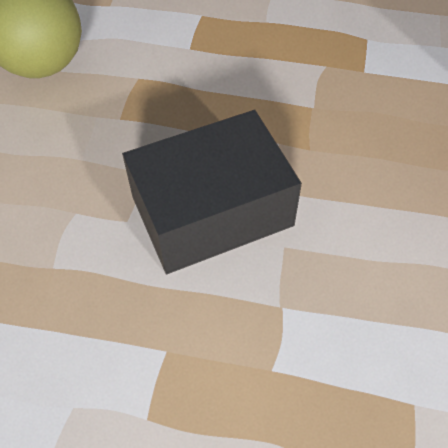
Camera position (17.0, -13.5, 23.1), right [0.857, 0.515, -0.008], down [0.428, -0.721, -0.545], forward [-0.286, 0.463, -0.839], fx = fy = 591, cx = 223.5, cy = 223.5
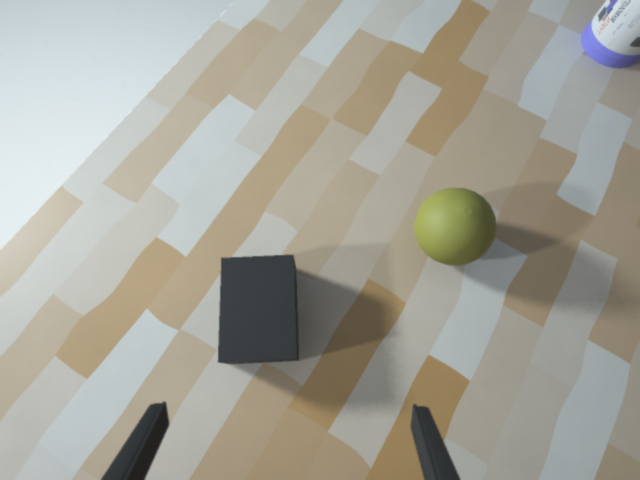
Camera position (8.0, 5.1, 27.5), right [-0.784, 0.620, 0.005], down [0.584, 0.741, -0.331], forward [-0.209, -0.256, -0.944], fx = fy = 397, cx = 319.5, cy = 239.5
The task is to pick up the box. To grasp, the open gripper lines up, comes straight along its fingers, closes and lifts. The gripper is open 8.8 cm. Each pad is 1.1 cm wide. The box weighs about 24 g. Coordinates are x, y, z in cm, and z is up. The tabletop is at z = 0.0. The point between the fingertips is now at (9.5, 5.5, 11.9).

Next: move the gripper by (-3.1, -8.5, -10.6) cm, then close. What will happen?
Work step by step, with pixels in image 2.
Open fingertips: (198, 264) and (326, 265)
Their height above the table: 1.2 cm
Way in: clear.
The fingers overlap it by 3.2 cm from their tips.
Width at the pads: 4.6 cm
Once gripped, the pads press on it head-on.
Weight: about 24 g
Center of mass: (261, 310)
The pads can hold that.
Answer: It's held firmly, and lifts cleanly.

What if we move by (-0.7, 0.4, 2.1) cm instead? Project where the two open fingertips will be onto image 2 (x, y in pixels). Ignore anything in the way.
(170, 414) and (451, 417)

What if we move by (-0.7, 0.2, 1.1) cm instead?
(178, 405) and (438, 407)

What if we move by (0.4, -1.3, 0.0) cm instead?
(139, 391) and (379, 393)

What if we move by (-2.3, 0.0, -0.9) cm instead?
(227, 370) and (449, 373)

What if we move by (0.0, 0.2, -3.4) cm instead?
(197, 409) and (396, 411)

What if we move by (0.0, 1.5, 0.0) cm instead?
(190, 449) and (440, 451)
